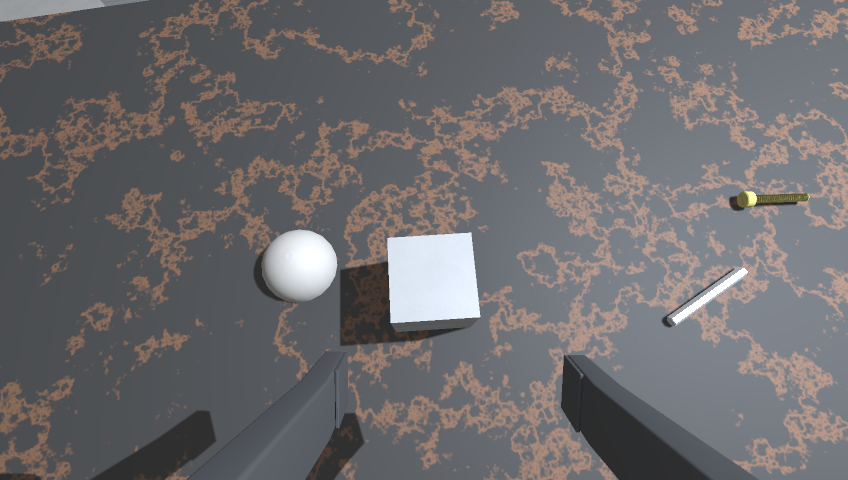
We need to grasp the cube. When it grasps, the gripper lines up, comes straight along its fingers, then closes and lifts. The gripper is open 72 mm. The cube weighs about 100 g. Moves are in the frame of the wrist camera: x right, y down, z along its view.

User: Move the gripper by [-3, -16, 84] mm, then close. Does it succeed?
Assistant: No
